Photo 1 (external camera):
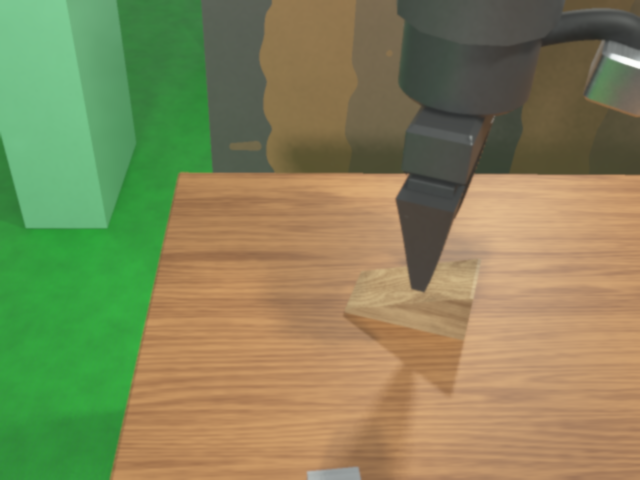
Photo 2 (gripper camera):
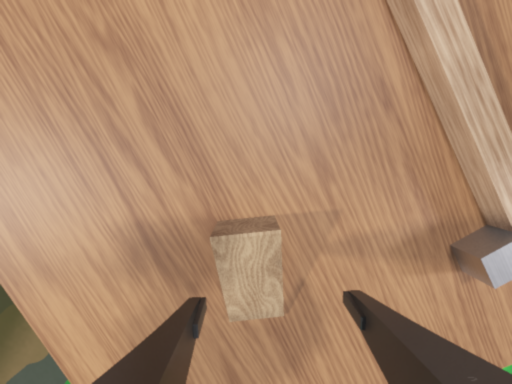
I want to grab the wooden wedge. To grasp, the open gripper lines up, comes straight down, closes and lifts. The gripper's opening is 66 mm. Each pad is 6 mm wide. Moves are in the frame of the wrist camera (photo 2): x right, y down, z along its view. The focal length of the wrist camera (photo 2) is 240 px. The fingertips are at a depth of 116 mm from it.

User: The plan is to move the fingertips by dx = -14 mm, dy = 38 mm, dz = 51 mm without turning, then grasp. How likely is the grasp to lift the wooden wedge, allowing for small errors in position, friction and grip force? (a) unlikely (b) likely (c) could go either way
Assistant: a

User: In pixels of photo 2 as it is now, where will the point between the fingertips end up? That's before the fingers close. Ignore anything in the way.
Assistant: (249, 321)

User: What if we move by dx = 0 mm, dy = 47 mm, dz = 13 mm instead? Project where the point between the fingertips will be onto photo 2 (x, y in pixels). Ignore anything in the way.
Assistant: (273, 376)

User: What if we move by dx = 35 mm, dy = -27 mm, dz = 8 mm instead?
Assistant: (340, 239)
